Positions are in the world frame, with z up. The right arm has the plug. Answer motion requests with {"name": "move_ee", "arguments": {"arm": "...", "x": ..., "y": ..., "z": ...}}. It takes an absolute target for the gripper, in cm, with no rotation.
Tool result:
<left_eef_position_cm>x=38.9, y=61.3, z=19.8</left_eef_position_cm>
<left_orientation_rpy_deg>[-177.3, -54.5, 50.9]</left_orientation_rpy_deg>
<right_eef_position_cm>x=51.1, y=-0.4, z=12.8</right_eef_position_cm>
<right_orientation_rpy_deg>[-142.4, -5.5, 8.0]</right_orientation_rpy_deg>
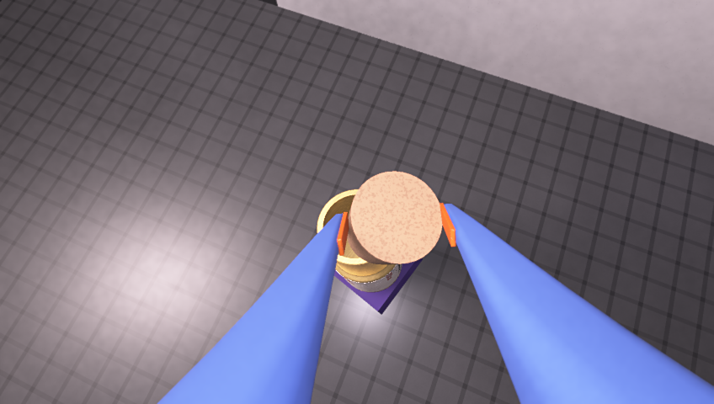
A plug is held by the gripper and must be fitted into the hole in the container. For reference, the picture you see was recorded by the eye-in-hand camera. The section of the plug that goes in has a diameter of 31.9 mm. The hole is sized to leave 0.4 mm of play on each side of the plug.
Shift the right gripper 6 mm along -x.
{"name": "move_ee", "arguments": {"arm": "right", "x": 50.5, "y": -0.4, "z": 12.8}}

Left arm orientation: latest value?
[-177.3, -54.5, 50.9]
